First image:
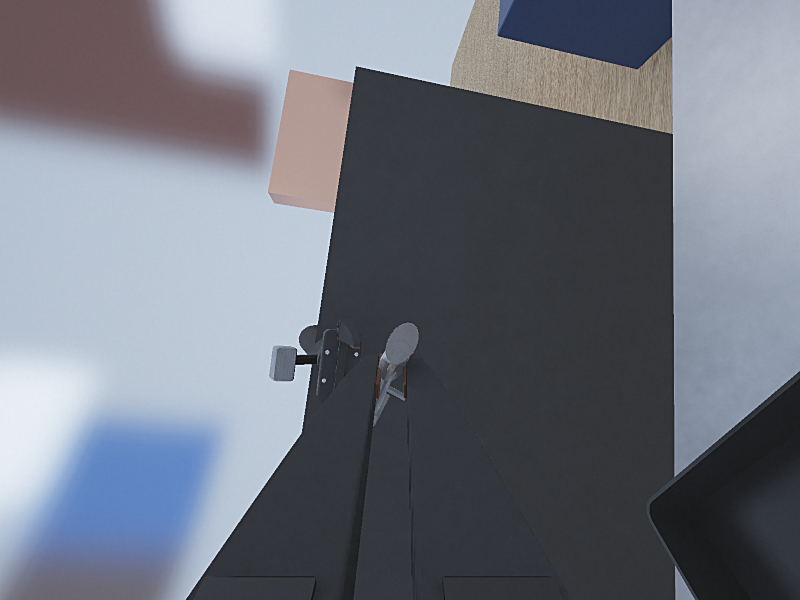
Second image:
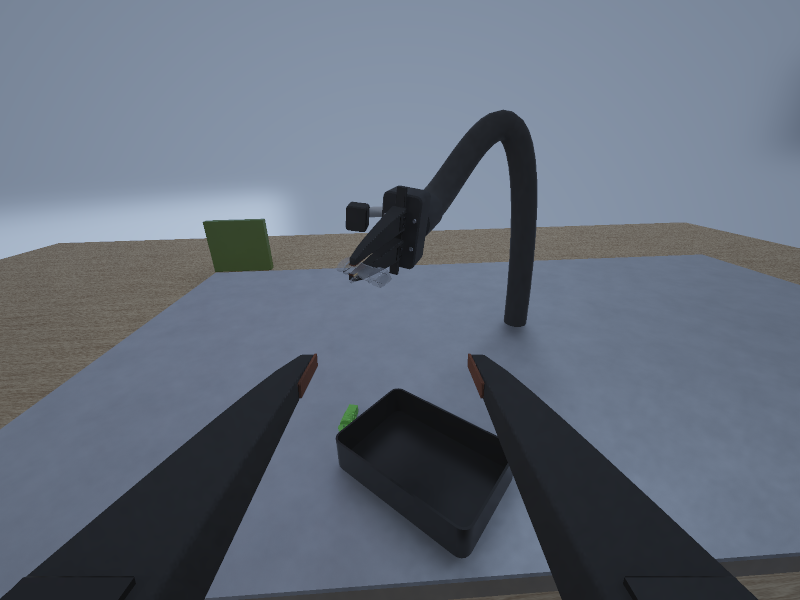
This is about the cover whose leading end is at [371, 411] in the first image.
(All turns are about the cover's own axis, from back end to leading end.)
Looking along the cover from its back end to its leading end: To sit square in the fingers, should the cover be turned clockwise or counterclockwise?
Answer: counterclockwise
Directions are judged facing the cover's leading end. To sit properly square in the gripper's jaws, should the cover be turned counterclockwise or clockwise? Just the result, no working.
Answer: clockwise
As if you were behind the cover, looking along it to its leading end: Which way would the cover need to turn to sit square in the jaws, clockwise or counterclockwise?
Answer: counterclockwise
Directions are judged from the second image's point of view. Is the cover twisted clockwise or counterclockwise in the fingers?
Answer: counterclockwise
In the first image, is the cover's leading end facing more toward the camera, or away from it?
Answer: away
